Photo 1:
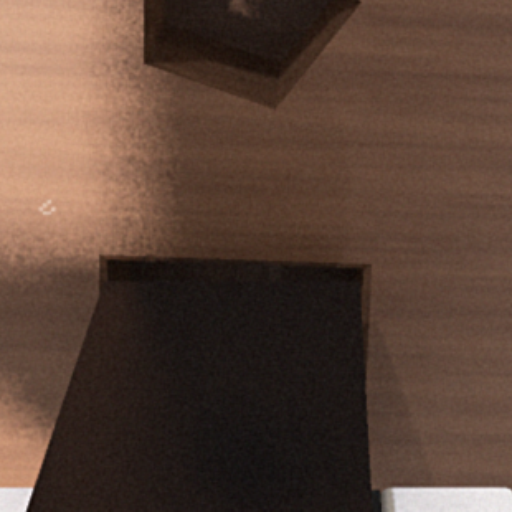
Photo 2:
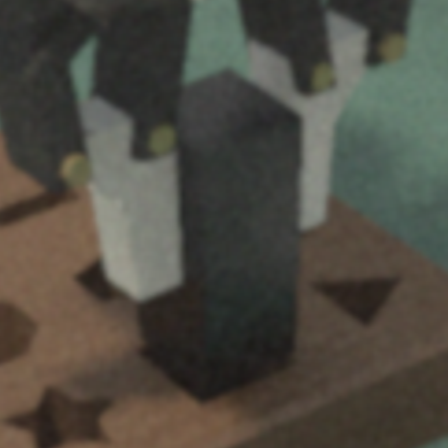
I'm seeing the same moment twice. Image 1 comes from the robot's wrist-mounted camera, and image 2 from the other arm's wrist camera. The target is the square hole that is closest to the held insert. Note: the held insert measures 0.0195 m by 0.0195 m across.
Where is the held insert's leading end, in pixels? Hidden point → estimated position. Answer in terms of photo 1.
[234, 395]
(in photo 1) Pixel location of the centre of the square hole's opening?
[232, 383]
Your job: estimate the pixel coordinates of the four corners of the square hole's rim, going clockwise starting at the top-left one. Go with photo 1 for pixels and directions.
[106, 262], [363, 270], [353, 499], [107, 491]
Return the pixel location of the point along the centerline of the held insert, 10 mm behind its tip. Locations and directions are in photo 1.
[226, 465]
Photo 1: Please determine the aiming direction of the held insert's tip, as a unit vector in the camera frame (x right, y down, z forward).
[0.00, -0.32, 0.95]
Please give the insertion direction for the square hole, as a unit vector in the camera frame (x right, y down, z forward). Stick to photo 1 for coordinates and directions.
[0.00, -0.27, 0.96]
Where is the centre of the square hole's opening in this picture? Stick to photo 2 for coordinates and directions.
[216, 355]
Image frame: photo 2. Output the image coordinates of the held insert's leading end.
[216, 344]
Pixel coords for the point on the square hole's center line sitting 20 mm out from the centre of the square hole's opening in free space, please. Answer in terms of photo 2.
[213, 257]
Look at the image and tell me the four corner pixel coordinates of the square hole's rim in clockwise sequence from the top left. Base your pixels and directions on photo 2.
[136, 349], [230, 310], [297, 362], [201, 403]
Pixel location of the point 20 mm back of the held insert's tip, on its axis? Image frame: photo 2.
[217, 248]
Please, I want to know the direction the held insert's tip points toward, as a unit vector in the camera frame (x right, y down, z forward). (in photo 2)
[0.01, 0.74, 0.67]
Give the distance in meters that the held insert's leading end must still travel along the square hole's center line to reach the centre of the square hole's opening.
0.0021 m
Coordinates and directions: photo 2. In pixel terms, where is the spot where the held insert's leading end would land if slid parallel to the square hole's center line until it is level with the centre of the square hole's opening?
[217, 354]
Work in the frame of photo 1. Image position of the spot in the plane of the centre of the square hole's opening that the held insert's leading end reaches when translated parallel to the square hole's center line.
[235, 383]
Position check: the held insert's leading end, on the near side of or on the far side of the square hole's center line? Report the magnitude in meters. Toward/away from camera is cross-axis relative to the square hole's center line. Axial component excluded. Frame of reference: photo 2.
0.0002 m to the far side
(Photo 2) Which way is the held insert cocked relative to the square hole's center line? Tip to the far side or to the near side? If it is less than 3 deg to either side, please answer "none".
none
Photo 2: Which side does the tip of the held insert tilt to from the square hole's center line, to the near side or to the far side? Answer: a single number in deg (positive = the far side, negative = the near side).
2
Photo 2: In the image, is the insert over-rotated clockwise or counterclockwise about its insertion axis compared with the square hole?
counterclockwise
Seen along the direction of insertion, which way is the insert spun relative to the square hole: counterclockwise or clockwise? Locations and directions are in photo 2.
It's spun counterclockwise.
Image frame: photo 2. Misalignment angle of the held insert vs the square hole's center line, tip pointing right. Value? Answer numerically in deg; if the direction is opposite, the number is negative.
-1
